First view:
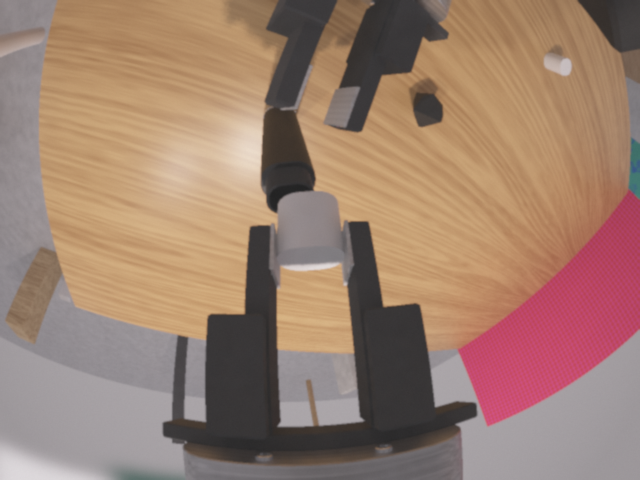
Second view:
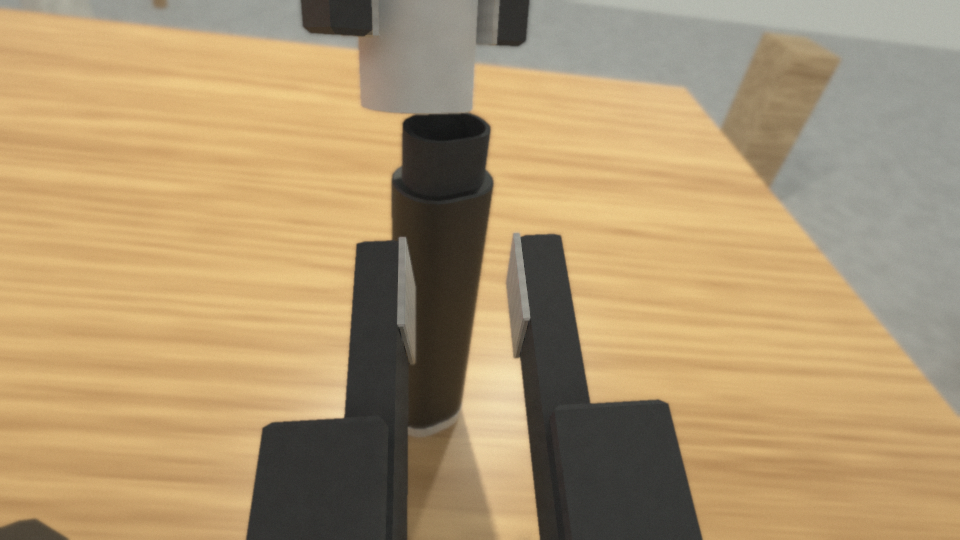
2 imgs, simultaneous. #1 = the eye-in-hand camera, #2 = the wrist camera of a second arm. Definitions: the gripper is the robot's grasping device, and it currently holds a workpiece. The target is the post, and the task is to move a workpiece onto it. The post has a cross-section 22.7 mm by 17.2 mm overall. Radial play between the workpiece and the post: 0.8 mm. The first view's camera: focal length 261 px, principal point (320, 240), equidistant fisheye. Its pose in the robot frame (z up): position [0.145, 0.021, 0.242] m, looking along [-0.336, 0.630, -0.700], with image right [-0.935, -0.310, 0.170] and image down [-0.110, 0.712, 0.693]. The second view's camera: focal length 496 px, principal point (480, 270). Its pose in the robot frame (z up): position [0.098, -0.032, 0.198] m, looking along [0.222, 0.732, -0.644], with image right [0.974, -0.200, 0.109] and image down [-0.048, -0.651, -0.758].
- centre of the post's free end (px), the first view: (290, 198)
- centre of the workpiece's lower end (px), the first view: (308, 206)
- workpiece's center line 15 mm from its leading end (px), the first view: (309, 235)
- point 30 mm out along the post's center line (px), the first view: (297, 245)
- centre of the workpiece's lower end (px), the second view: (417, 108)
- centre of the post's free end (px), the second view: (447, 125)
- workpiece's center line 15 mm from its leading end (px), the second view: (418, 40)
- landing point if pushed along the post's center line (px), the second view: (417, 125)
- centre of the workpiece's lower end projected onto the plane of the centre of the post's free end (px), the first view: (306, 200)
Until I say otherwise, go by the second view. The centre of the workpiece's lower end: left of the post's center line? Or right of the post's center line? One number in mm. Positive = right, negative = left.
-7
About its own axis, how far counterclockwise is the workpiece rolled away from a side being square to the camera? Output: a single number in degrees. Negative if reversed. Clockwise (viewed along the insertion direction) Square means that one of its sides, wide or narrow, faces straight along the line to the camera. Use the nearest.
30
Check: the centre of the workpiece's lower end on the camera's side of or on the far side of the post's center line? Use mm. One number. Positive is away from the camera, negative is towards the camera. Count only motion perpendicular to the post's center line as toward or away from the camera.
-2
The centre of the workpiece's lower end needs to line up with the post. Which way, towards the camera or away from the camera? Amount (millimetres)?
2 mm away
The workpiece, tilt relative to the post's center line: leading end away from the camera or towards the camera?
towards
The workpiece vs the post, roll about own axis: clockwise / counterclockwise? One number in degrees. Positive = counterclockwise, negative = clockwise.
5
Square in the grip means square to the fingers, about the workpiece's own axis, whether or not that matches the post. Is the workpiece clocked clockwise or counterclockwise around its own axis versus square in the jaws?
counterclockwise
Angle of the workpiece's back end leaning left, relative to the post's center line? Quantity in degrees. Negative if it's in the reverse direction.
2
